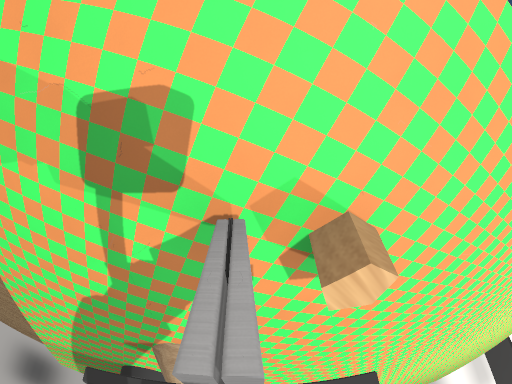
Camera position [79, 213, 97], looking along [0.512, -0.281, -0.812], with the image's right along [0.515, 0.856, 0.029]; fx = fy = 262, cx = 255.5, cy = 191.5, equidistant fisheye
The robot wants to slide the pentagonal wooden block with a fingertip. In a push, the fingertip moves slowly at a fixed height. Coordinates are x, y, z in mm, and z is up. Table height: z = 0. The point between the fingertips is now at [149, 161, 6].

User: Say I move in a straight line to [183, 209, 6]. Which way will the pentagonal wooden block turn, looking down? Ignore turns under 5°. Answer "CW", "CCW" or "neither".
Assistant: CW

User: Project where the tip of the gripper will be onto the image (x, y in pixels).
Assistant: [347, 230]

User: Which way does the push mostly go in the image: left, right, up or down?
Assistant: right
